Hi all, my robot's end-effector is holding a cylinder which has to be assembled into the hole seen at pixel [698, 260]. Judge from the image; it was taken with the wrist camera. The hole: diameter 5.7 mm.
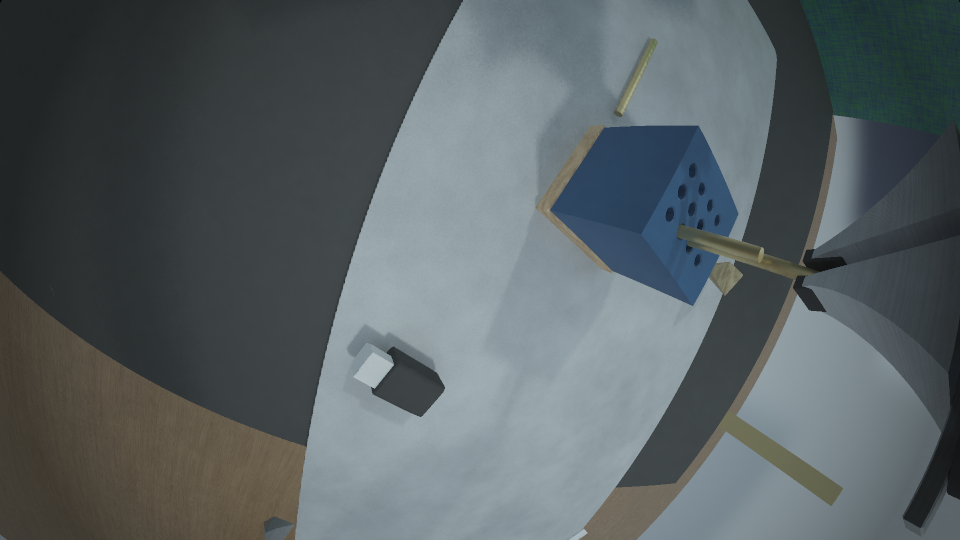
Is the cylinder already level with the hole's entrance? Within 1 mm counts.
yes
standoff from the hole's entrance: 0.0002 m
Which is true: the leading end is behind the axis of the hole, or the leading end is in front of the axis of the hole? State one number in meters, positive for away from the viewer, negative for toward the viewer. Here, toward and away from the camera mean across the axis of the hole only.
-0.0123
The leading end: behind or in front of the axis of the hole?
in front
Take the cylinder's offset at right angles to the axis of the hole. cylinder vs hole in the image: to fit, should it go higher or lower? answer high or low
low
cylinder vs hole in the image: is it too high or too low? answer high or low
high
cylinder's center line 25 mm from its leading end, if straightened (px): (741, 255)
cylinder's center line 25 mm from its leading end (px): (741, 254)
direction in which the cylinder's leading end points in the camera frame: [-0.40, -0.29, 0.87]
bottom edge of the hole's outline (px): (696, 266)
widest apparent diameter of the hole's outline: 13 px
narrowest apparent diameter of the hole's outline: 6 px
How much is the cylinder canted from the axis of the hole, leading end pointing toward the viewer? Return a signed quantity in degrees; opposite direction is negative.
0.6
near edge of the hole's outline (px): (695, 259)
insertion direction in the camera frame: [-0.39, -0.30, 0.87]
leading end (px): (690, 239)
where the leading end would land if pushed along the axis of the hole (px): (689, 239)
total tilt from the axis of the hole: 1.1°
